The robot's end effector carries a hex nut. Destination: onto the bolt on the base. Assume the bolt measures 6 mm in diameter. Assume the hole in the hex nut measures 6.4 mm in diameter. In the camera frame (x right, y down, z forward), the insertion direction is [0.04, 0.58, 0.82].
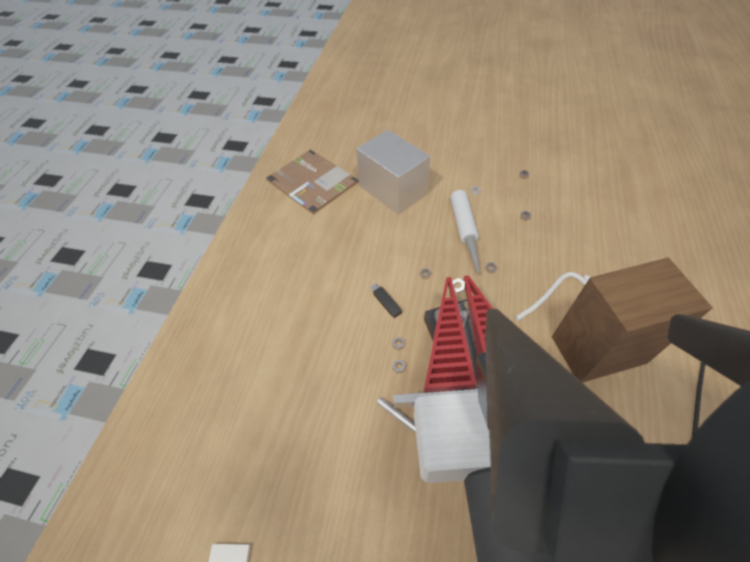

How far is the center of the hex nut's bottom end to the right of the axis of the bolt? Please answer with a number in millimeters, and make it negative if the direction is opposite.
-9.0
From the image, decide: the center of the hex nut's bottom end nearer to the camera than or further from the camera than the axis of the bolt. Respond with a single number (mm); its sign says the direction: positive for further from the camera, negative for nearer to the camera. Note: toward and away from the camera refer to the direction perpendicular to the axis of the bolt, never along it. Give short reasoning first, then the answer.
Lower end at (458, 286), bolt at (463, 313)
Gap along the axis ≈ 3.4 mm
Pushed straight on, it lands at (458, 288)
Its miss has a component of 23.4 px further from the camera
Scale that way ≈ 1.02 px/mm
Offset = 23.4 / 1.02 = 22.9 mm
=> 22.9
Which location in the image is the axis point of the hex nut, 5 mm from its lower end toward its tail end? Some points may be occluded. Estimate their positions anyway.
(458, 285)
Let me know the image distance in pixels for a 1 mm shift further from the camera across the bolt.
1.1
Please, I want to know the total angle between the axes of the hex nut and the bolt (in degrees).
27°
